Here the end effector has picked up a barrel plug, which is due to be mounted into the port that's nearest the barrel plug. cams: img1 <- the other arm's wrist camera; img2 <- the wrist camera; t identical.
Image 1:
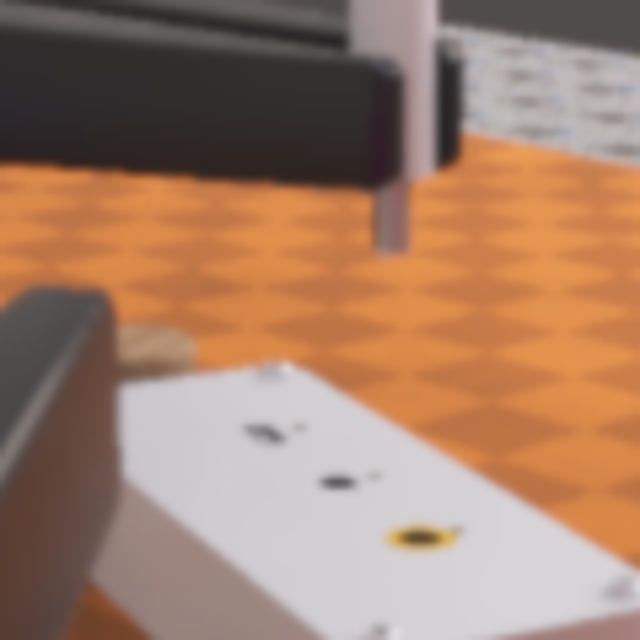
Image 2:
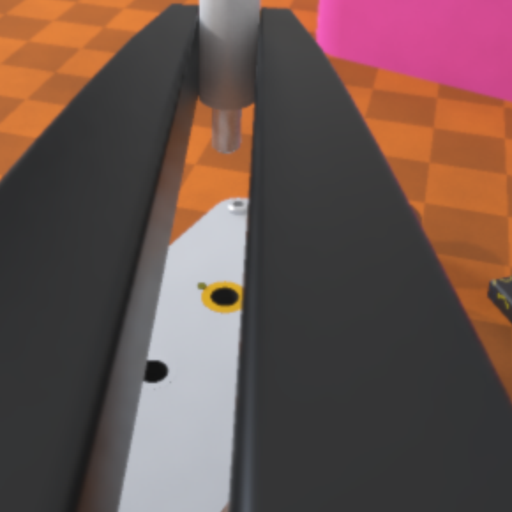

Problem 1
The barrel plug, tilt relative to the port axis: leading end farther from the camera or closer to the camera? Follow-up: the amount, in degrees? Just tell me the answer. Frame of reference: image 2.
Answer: 0 degrees

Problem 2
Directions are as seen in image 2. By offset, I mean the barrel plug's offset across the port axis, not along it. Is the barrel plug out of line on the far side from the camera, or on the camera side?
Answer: On the camera side, 5.3 mm.

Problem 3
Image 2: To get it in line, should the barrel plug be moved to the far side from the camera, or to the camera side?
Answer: To the far side from the camera, 5.3 mm.

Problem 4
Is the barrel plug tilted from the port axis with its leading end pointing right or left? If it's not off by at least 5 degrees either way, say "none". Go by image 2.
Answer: none
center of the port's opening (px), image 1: [420, 538]
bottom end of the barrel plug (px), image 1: [391, 252]
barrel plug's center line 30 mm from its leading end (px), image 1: [393, 30]
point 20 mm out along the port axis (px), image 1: [422, 401]
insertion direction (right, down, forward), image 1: [-0.02, 0.95, 0.31]
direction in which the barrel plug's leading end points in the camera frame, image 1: [-0.02, 0.95, 0.31]
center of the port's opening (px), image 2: [224, 296]
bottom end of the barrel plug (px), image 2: [225, 148]
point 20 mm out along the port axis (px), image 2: [226, 219]
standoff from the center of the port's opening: 39.9 mm
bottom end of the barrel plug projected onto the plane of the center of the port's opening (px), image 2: [221, 313]
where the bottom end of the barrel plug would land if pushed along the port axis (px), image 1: [389, 529]

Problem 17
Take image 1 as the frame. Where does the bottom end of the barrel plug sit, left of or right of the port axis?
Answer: left

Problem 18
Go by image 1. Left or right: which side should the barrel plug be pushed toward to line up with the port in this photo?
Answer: right
